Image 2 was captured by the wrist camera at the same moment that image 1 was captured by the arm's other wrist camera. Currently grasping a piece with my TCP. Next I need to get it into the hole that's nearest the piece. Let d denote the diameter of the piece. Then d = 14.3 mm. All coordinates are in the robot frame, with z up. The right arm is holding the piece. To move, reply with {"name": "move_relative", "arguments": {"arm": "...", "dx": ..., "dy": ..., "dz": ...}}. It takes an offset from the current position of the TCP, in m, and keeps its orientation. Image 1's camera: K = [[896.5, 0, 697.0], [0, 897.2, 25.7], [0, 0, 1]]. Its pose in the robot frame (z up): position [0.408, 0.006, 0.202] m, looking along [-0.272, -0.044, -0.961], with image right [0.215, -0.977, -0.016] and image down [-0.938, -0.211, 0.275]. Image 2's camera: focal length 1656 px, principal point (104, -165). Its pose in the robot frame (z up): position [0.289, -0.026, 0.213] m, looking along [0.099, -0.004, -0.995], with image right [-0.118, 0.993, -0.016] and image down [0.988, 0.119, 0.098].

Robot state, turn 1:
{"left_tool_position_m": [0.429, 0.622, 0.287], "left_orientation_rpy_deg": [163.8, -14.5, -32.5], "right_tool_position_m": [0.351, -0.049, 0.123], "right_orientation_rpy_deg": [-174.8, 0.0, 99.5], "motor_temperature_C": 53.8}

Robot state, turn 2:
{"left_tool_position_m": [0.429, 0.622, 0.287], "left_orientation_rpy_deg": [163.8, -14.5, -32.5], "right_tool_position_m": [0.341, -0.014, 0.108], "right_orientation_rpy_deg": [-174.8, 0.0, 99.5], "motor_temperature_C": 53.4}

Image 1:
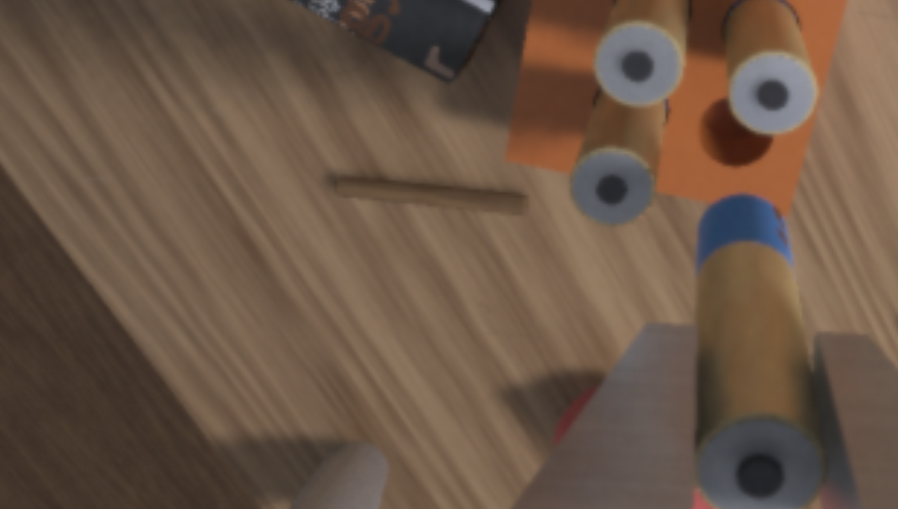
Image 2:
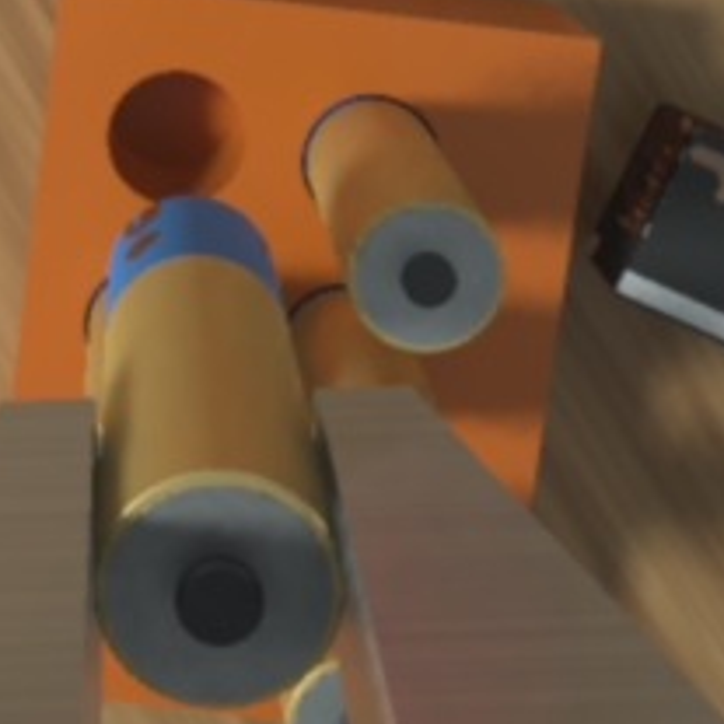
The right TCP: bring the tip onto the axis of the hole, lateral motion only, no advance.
{"name": "move_relative", "arguments": {"arm": "right", "dx": 0.000, "dy": 0.000, "dz": 0.000}}

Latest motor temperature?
53.4 C

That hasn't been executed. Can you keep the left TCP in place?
{"name": "move_relative", "arguments": {"arm": "left", "dx": 0.000, "dy": 0.000, "dz": 0.000}}

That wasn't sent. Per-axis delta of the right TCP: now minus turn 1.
[-0.010, 0.035, -0.015]
